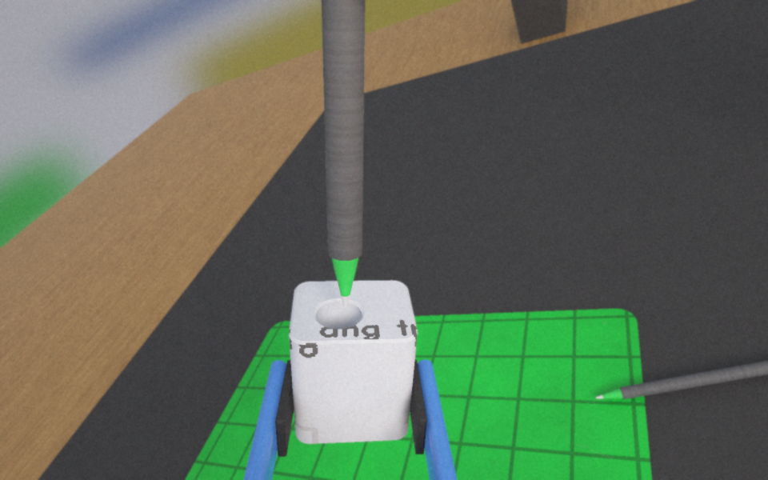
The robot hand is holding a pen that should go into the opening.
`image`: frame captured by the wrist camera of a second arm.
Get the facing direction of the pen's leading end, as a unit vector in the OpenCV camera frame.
[-0.03, 0.88, 0.48]

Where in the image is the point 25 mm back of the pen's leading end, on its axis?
[344, 216]

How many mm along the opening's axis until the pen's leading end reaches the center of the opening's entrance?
6.1 mm

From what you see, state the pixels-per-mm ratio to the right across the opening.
3.8

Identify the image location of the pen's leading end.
[345, 307]

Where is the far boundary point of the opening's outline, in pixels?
[339, 299]

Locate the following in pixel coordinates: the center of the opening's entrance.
[339, 313]

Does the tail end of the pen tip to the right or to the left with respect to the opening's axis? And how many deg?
left, 1°

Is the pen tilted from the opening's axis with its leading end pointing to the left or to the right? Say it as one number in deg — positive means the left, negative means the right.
-1

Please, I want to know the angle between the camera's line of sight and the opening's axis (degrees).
53°

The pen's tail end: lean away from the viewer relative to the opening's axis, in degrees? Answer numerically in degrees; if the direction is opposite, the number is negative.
0

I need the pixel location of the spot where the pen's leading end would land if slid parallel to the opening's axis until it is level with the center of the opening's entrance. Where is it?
[345, 326]

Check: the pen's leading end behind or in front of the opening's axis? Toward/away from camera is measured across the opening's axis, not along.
in front

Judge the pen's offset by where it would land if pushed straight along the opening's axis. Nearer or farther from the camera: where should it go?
farther

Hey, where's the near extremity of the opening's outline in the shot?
[338, 327]

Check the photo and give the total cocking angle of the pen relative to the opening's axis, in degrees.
1°
